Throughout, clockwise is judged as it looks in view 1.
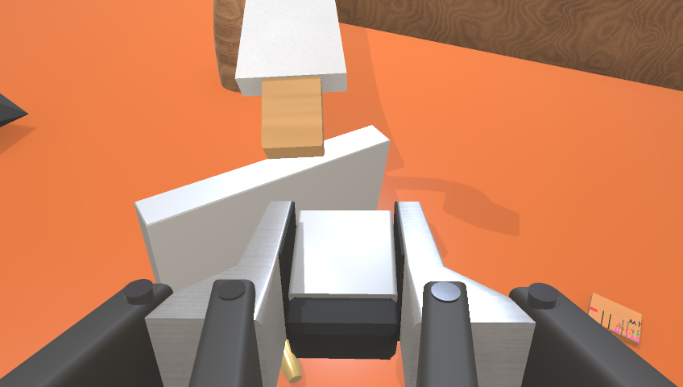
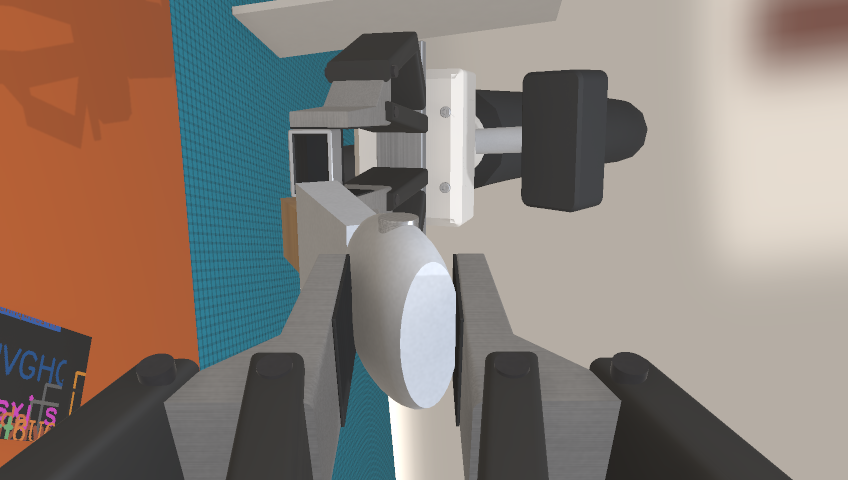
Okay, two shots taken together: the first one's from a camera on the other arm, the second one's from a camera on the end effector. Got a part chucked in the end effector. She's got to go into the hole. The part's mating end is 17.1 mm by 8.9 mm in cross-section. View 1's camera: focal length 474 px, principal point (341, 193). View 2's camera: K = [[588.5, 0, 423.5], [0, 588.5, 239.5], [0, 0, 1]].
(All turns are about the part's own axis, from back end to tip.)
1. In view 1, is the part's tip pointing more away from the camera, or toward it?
Toward
